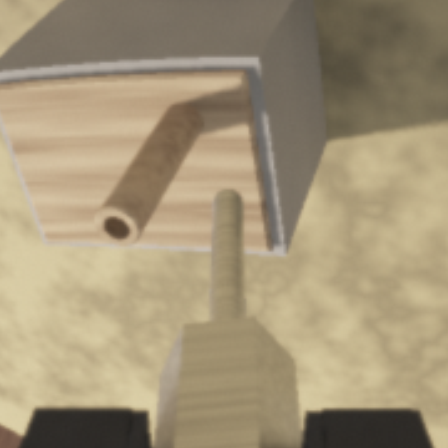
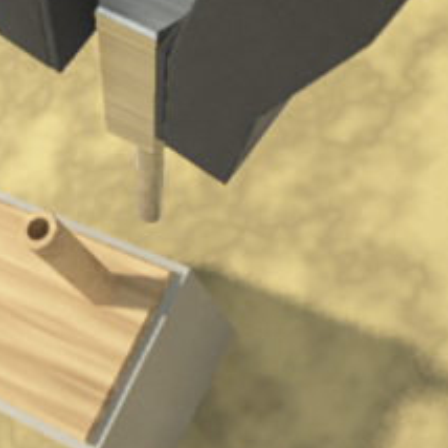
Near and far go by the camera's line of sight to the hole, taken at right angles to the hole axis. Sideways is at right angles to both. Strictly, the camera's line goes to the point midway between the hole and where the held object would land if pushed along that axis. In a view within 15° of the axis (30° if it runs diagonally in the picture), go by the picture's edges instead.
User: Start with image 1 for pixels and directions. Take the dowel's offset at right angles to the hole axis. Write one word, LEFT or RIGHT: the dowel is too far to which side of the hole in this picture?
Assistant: RIGHT

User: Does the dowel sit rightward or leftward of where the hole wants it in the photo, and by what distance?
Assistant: Rightward, 14.0 mm

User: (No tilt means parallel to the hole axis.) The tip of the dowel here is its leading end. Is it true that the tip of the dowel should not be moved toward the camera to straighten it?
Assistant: No

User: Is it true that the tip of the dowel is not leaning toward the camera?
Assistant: Yes

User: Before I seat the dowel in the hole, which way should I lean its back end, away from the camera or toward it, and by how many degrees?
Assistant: Away from the camera, by 15 degrees.

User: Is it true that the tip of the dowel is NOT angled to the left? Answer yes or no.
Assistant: no

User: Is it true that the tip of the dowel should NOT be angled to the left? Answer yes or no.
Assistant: yes

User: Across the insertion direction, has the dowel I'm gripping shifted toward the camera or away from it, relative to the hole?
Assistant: It has shifted toward the camera.

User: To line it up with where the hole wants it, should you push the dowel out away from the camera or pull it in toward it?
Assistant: Push out

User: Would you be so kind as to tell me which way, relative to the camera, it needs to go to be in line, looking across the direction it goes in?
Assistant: Away from the camera
